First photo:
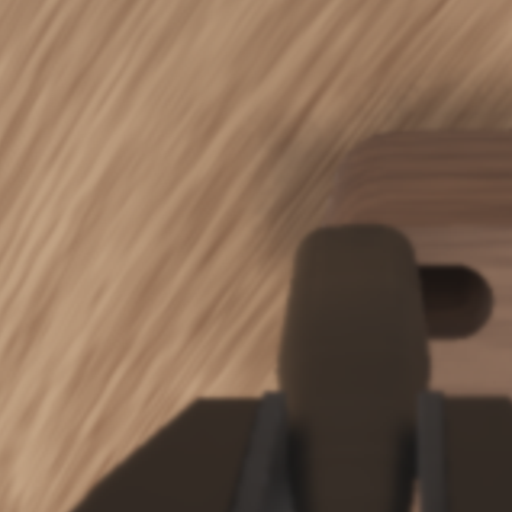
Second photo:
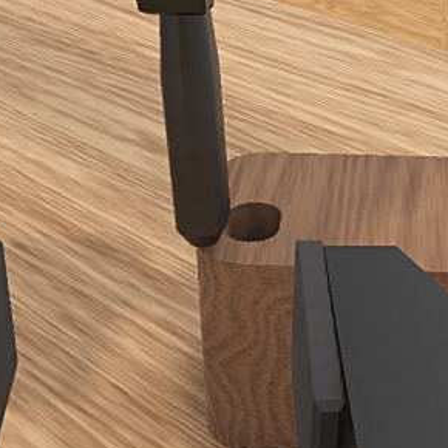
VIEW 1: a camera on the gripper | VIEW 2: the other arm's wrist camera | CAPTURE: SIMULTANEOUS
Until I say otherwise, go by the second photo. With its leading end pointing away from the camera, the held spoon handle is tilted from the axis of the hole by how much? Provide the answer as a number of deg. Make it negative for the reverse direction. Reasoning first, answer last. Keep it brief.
If it were straight, the held spoon handle would be seen about 60° from end-on
It's seen about 64° from end-on
Its rear end leans 64 - 60 = 4° away from the camera, so its leading end points toward the camera
Final answer: -4
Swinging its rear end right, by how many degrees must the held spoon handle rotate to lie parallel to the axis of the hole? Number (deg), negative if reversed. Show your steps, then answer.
Leading end at (205, 237)
30 mm back along its center line: (192, 97)
If it were straight, that would be at (197, 100)
The difference has a component of 5.0 px left
At about 5.23 px/mm, that's 5.0 / 5.23 = 1.0 mm
Its rear end leans asin(1.0 / 30) = 2° that way, so its leading end points right
Final answer: +2
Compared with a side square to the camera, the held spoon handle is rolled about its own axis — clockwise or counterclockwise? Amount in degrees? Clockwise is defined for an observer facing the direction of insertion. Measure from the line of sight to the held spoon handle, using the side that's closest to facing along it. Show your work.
Across its leading end, its midline runs from (190, 236) to (219, 237)
Square to the camera, that would run from (190, 238) to (220, 235)
So it's rolled about 13° clockwise
Final answer: Clockwise, 13°
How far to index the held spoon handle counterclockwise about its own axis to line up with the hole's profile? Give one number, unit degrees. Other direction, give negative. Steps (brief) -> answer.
Across its leading end, its midline runs from (190, 236) to (219, 237)
Matched to the hole, that would run from (190, 237) to (219, 237)
So it's rolled about 2° clockwise
Final answer: +2
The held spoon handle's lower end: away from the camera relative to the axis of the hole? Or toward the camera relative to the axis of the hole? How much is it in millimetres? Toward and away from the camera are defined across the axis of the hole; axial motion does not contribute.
Toward, 8.4 mm
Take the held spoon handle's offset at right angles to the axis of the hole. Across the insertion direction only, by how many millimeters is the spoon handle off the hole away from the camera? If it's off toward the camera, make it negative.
-8.4 mm
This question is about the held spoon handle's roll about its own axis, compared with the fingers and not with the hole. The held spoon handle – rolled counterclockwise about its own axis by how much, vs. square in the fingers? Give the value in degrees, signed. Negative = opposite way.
0
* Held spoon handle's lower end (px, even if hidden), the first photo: (355, 251)
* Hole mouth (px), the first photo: (431, 303)
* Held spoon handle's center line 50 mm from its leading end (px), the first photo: (353, 441)
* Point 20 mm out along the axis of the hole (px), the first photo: (432, 373)
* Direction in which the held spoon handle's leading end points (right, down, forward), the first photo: [-0.05, -0.52, 0.85]
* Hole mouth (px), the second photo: (252, 221)
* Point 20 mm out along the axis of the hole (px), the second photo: (250, 135)
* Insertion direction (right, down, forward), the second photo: [0.04, 0.83, 0.56]
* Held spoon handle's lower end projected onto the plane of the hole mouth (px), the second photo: (205, 243)
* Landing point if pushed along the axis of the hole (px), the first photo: (355, 247)
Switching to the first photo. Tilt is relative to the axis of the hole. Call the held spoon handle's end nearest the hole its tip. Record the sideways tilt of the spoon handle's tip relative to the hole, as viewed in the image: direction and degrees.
Left, 3°
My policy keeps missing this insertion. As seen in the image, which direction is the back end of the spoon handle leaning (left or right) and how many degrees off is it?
Right, 3 degrees
